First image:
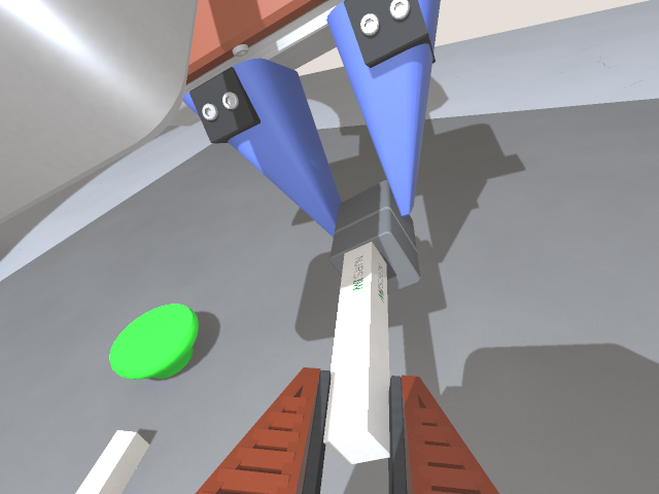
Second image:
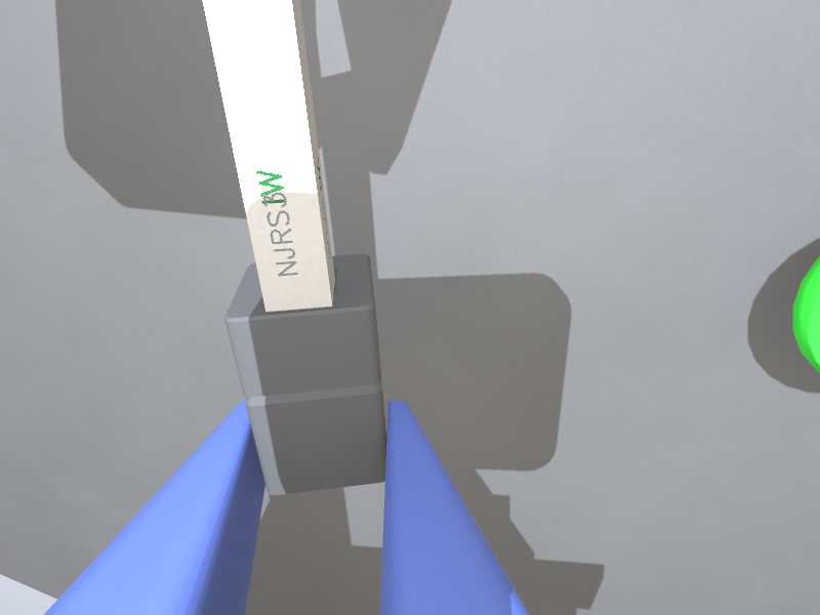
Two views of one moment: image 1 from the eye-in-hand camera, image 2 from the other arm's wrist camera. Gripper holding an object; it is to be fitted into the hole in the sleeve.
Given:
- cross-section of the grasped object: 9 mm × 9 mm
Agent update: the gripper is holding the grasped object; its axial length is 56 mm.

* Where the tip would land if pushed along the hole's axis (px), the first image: [365, 257]
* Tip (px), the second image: [302, 296]
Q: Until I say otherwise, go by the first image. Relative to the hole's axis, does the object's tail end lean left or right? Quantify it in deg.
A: Right, 0.3°
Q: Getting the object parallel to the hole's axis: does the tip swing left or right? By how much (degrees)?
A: Right, 0.3°
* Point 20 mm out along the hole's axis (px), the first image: [374, 319]
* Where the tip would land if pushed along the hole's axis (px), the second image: [303, 297]
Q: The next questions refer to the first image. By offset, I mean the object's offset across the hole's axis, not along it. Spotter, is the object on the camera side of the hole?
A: Yes
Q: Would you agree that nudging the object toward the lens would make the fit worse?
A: Yes
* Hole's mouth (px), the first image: [375, 270]
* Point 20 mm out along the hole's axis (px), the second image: [283, 147]
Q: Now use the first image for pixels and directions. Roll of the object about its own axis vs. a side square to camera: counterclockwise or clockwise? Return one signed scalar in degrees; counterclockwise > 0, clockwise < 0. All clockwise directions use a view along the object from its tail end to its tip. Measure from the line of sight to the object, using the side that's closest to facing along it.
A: 30.9
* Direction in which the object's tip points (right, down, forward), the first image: [0.10, -0.59, 0.80]
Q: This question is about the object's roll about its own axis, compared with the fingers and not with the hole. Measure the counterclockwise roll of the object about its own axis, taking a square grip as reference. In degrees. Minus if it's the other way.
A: 31.1
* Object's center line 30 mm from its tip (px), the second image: [265, 63]
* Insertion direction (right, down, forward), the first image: [0.11, -0.59, 0.80]
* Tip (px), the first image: [365, 258]
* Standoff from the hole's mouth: 0.2 mm
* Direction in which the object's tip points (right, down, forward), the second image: [0.05, 0.89, 0.46]
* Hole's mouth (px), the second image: [305, 281]
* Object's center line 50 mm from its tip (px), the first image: [358, 419]
